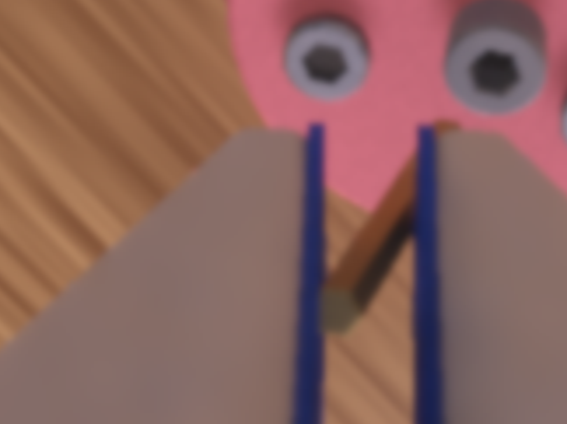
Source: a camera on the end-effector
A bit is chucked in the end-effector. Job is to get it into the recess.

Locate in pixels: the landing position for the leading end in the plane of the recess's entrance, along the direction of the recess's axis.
x=450, y=113
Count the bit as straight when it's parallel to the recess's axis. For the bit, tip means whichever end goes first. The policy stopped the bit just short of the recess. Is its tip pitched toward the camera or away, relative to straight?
Its tip is pitched away from the camera.
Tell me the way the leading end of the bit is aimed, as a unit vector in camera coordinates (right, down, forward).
[0.24, -0.36, 0.90]
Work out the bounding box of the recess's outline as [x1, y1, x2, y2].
[468, 49, 519, 94]
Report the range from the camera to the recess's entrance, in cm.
13.3 cm
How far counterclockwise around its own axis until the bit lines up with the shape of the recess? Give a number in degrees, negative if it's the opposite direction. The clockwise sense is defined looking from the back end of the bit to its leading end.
-10
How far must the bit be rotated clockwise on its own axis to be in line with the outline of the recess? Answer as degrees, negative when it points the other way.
10
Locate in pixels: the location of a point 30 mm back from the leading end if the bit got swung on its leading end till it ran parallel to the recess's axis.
x=407, y=393
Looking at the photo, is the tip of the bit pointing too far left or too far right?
It's pointing too far right.
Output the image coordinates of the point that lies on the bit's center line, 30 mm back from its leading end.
x=335, y=311
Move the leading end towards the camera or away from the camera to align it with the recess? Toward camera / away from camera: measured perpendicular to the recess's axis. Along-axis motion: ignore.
towards
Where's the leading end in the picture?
x=446, y=137
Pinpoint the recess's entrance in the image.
x=494, y=72
